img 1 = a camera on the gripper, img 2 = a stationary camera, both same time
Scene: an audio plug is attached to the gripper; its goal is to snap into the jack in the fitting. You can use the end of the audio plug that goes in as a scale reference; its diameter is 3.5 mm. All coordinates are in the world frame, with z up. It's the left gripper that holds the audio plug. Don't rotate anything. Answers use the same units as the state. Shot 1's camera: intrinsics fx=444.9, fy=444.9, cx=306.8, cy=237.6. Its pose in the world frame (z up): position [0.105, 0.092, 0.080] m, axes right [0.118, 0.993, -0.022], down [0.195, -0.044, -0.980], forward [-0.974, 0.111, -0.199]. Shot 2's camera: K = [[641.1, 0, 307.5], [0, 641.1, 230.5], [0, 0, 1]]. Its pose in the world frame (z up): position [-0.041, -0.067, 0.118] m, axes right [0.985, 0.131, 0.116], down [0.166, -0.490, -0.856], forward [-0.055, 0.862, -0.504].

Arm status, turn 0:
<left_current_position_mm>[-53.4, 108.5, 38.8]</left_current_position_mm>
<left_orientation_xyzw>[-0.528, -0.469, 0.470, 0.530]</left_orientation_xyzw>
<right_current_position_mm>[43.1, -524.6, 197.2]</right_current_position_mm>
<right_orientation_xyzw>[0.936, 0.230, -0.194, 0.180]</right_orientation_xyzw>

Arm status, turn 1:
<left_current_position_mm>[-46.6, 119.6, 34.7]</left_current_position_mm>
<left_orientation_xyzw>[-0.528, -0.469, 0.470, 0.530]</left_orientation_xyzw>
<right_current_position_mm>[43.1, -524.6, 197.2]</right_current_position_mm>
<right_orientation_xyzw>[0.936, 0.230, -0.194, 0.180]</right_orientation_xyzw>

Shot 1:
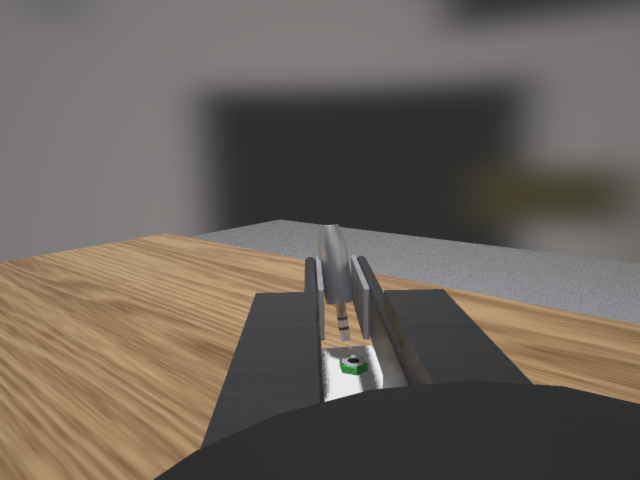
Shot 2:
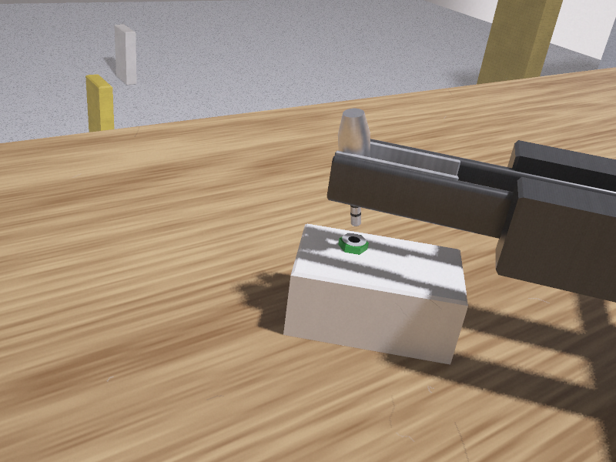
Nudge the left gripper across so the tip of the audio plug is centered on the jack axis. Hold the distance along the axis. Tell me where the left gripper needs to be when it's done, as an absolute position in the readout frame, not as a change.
[-46.3, 122.3, 34.7]
